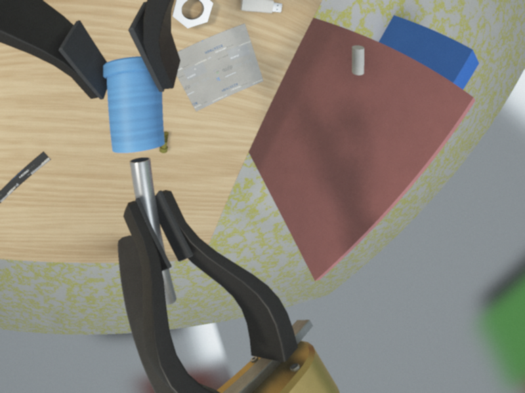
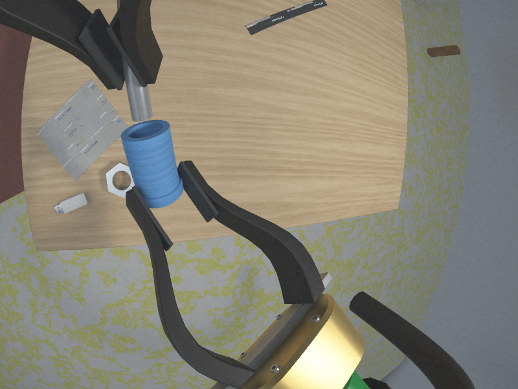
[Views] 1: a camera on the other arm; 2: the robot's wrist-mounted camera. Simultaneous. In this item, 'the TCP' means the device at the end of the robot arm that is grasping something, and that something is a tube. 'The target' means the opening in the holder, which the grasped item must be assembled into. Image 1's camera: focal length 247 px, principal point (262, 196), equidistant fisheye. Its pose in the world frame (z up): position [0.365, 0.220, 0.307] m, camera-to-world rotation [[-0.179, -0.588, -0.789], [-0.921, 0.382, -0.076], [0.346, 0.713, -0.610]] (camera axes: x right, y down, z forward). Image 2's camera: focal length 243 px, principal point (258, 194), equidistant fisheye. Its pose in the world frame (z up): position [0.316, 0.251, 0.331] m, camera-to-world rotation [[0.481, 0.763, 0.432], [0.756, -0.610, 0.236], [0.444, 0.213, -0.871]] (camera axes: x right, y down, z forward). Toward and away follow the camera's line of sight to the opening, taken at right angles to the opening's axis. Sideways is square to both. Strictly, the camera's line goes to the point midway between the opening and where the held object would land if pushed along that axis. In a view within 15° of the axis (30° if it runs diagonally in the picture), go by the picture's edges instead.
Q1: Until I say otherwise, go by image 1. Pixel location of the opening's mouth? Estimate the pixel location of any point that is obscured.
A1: (138, 146)

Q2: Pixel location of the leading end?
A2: (139, 159)

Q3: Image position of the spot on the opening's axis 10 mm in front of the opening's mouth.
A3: (140, 168)

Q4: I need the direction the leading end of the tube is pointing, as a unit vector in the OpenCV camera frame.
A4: [0.03, -0.92, -0.40]

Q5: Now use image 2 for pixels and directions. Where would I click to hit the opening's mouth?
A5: (144, 129)

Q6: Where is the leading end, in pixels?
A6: (142, 117)

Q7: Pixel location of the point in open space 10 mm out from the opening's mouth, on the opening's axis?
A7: (141, 109)

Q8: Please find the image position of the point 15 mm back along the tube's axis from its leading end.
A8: (137, 85)

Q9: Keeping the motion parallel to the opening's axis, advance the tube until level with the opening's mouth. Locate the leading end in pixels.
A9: (144, 129)

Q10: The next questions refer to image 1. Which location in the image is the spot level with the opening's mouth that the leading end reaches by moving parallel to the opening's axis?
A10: (138, 146)
